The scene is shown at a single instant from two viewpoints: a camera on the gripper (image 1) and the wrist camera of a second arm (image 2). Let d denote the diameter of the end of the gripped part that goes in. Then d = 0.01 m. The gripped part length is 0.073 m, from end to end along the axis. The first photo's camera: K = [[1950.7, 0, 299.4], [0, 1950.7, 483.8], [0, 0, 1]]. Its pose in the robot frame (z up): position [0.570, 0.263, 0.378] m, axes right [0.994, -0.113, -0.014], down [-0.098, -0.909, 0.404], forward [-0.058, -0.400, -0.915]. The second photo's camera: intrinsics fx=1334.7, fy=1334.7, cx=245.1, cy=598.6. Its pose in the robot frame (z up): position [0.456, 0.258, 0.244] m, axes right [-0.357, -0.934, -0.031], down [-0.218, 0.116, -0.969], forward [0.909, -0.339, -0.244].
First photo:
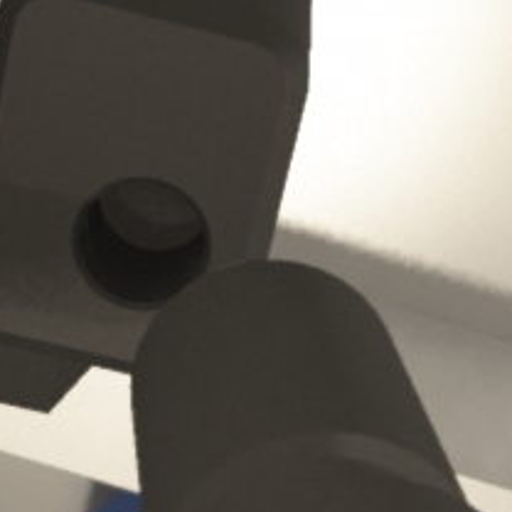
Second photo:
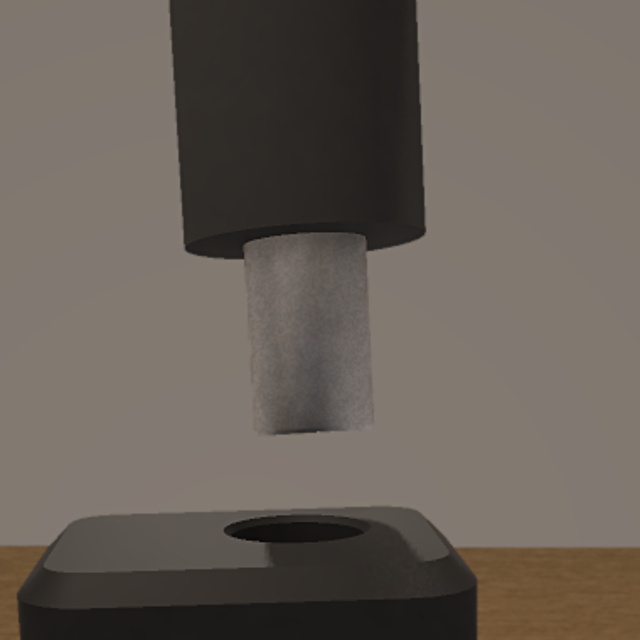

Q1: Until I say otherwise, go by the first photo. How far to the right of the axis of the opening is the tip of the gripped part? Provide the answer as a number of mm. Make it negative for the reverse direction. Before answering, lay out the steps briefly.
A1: Tip at [246, 319], opening at [141, 244]
Gap along the axis ≈ 6.2 mm
Pushed straight in, it lands at [248, 294]
Its miss has a component of 114.9 px to the right
Scale that way ≈ 12.17 px/mm
Offset = 114.9 / 12.17 = 9.4 mm
Answer: 9.4
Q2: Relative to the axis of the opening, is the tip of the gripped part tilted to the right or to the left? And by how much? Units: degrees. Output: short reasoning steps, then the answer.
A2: Tip at [246, 319]
30 mm back along its center line: [287, 469]
If it were straight, that would be at [229, 468]
The difference has a component of 56.8 px to the right
At about 15.15 px/mm, that's 56.8 / 15.15 = 3.7 mm
Its tail end leans asin(3.7 / 30) = 7° that way, so its tip points to the left
Answer: Left, 7°
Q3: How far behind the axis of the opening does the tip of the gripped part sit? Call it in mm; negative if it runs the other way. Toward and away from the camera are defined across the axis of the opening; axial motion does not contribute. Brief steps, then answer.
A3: The first photo: tip at [246, 319], opening at [141, 244]
The second photo: tip at [314, 432], opening at [296, 528]
Let g be the gap along the axis, d the offset away from the first photo's camera, and s the offset to the right in the first photo
s ≈ 9.4 mm
In the first photo it looks 3.2 mm out along the axis: 0.3 g + 0.95 d - 0.09 s = 3.2
In the second photo it looks 7.9 mm out along the axis: 0.98 g + 0.01 d + 0.19 s = 7.9
Solving: g = 6.2 mm, d = 2.3 mm
Answer: 2.3
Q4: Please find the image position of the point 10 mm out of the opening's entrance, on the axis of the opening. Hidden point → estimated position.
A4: [130, 282]
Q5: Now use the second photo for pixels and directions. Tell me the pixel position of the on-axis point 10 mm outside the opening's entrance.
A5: [294, 398]
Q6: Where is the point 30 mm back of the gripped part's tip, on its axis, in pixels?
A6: [295, 58]
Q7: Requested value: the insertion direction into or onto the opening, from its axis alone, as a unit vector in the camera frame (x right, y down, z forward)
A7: [0.03, 0.97, 0.24]
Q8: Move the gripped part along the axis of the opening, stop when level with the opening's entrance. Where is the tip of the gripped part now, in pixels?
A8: [315, 505]
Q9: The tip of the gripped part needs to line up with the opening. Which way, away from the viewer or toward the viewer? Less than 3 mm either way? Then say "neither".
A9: Toward
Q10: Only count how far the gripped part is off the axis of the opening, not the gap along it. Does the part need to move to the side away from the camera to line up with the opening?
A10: No
